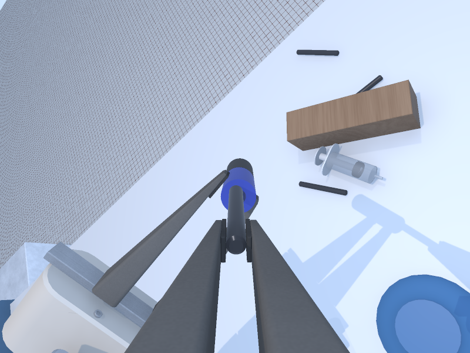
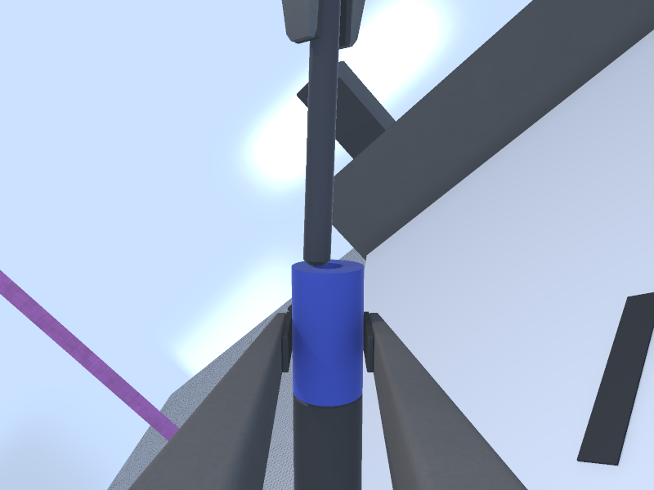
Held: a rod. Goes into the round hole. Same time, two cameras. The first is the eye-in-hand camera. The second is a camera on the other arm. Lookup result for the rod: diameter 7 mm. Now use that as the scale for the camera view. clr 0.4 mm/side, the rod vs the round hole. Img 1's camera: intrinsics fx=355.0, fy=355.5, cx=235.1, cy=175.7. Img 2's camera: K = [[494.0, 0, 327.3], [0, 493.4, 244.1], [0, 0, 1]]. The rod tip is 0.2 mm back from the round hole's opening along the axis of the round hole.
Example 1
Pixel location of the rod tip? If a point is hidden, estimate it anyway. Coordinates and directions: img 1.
(235, 191)
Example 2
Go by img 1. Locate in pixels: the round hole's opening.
(238, 196)
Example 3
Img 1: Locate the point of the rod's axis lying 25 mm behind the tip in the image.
(236, 207)
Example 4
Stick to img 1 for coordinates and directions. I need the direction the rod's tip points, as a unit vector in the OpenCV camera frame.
[0.00, -0.24, 0.97]
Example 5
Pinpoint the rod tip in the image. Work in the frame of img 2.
(316, 263)
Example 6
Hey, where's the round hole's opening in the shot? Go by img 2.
(327, 265)
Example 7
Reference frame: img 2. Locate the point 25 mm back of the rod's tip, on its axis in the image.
(320, 165)
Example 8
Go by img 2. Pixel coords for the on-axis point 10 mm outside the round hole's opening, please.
(327, 226)
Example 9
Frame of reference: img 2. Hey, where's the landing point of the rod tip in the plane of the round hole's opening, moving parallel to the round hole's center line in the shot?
(316, 264)
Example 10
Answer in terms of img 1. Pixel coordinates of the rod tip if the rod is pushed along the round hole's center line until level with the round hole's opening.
(235, 191)
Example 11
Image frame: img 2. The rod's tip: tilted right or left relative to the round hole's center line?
Left
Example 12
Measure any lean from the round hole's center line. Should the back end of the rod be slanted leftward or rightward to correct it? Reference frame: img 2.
It should be slanted leftward.
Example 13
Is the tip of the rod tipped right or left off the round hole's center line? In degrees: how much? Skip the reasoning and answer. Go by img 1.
1° left
